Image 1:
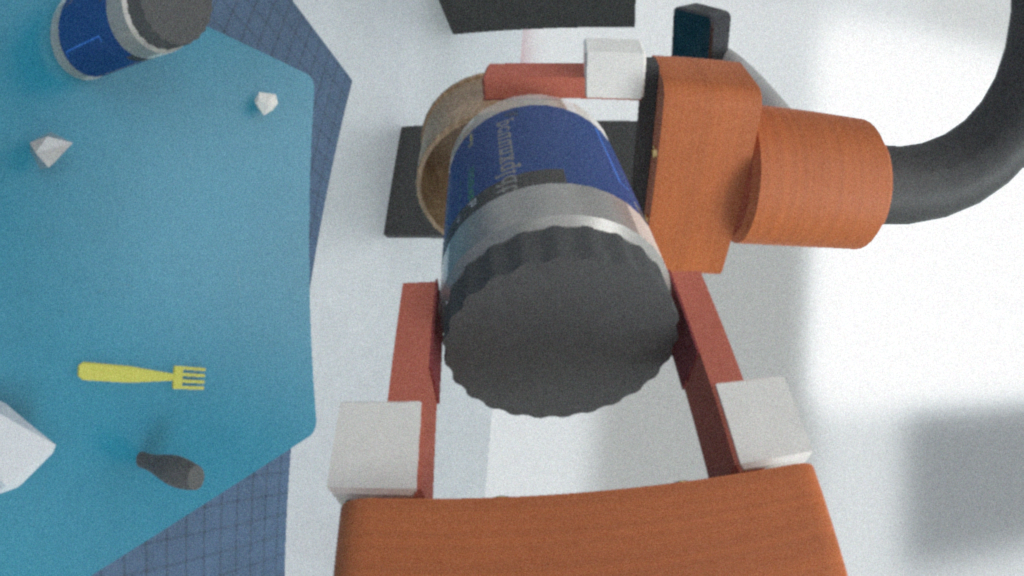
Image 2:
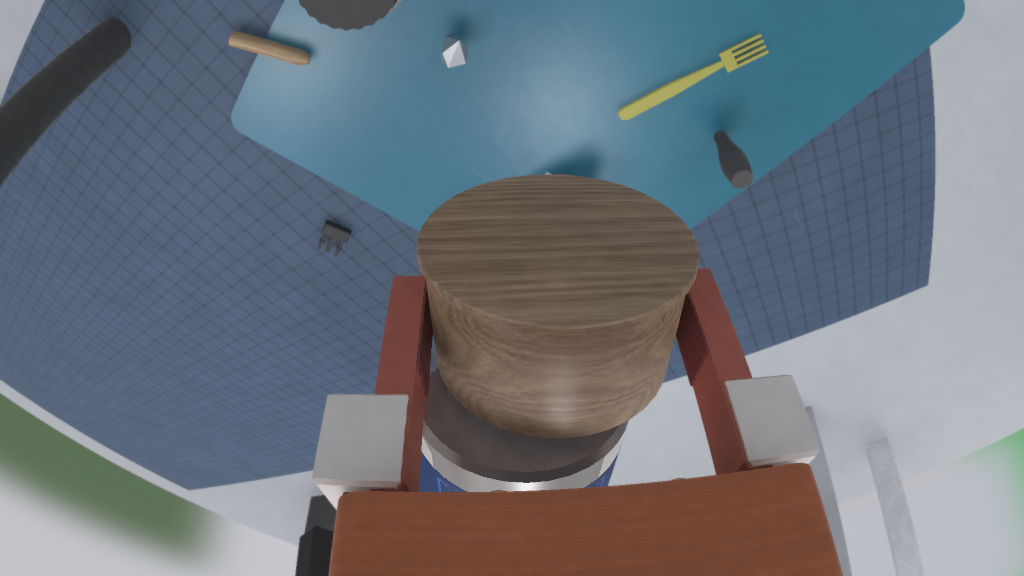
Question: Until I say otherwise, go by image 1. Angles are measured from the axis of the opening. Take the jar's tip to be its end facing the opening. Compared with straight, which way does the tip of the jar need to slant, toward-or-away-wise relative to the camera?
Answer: Toward the camera
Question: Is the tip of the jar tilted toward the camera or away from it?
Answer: away
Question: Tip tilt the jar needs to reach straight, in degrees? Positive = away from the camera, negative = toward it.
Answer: -3°
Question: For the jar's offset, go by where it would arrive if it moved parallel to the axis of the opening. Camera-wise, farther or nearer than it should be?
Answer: Nearer
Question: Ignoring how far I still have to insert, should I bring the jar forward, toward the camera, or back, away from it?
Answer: I should bring it back.
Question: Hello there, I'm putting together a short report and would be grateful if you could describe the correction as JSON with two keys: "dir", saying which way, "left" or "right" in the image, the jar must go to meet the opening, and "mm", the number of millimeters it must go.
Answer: {"dir": "left", "mm": 13}
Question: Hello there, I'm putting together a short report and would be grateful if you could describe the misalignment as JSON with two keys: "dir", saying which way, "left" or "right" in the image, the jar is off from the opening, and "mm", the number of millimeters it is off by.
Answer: {"dir": "right", "mm": 13}
